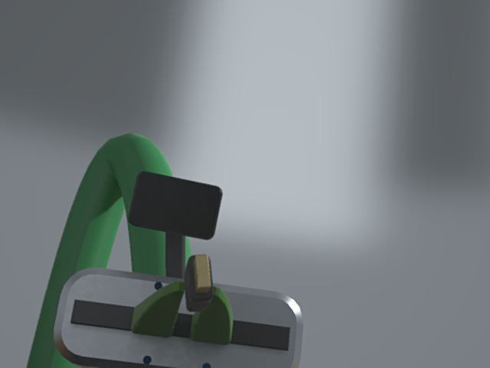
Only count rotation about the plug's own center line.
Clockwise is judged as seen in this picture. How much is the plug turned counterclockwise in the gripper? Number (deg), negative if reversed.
12.4
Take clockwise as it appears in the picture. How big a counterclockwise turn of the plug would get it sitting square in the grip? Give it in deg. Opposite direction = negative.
-12.4
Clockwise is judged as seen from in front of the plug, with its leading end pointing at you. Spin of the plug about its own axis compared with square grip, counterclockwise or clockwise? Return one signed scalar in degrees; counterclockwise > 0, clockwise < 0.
12.4
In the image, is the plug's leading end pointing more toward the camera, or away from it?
toward
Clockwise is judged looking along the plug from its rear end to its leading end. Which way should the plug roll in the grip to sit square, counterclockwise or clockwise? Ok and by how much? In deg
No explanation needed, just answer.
counterclockwise, 12.4 degrees
